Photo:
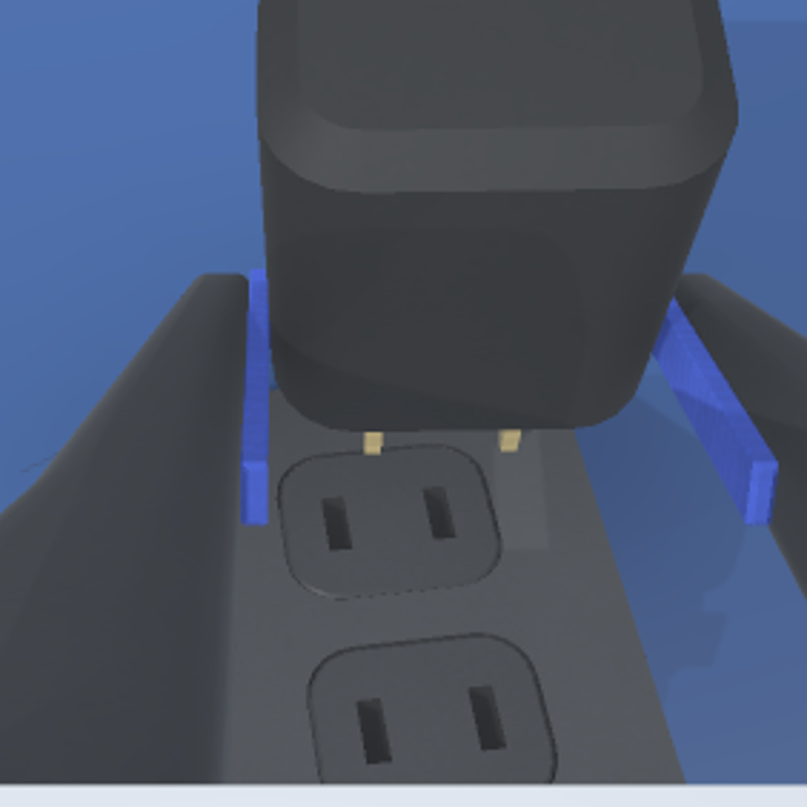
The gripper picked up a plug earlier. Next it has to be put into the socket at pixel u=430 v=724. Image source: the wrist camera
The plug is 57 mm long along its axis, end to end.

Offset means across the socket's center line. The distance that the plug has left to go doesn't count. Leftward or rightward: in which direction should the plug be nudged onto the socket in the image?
Rightward

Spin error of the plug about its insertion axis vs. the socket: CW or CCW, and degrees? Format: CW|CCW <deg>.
CW 7

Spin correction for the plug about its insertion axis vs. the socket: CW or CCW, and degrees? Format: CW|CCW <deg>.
CCW 7

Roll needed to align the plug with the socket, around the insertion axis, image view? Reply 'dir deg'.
ccw 7

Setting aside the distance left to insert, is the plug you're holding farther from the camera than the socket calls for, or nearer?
Farther

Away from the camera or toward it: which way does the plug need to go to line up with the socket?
toward

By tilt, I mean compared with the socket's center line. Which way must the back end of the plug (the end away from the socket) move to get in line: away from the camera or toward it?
Away from the camera
